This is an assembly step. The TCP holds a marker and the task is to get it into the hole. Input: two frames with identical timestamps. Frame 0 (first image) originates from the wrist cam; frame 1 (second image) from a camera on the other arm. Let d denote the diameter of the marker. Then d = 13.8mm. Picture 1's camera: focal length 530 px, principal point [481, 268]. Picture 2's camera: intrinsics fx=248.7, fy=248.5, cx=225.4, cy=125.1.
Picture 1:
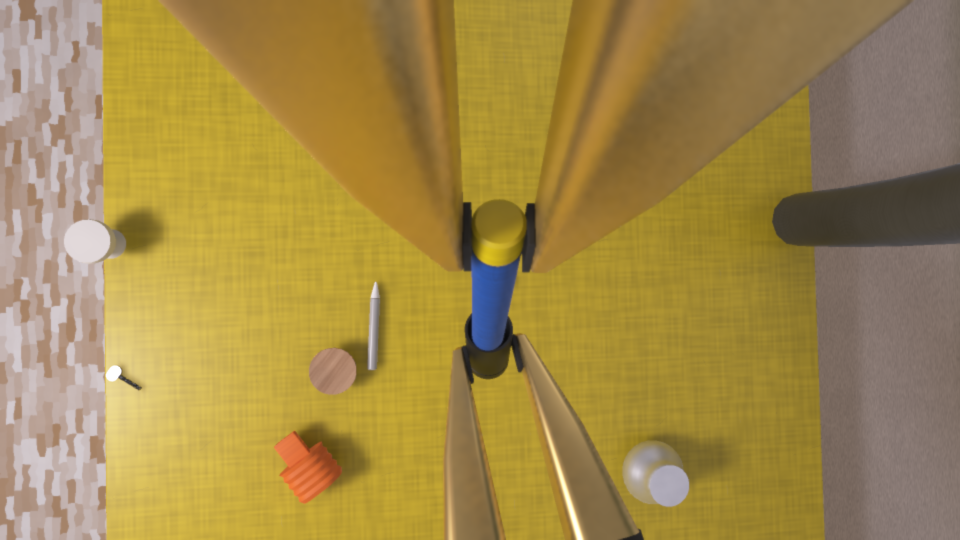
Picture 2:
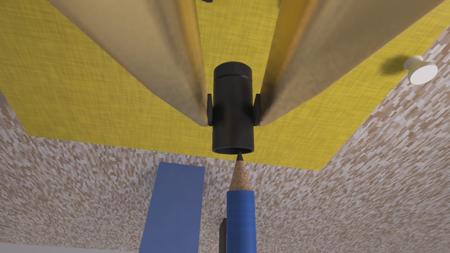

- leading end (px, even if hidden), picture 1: [486, 345]
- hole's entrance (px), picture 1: [488, 329]
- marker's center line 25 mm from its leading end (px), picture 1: [488, 332]
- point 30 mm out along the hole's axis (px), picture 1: [489, 305]
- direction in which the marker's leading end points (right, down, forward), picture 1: [-0.02, 0.37, 0.93]
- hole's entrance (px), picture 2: [233, 151]
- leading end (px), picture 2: [239, 151]
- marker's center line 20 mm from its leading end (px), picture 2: [240, 190]
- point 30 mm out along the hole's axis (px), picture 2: [233, 206]
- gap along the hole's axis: 2.0 mm
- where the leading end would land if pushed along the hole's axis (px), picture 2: [239, 148]
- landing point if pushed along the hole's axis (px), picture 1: [486, 347]

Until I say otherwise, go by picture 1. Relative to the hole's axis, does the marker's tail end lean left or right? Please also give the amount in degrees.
1° right

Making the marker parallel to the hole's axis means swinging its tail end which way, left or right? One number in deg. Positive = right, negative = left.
-1

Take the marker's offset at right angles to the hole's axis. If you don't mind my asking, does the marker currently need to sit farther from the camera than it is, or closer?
farther

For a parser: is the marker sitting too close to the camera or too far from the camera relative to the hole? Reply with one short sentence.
It is too close to the camera.

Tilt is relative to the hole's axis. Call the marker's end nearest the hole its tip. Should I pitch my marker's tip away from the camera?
No.

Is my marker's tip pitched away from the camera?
Yes.
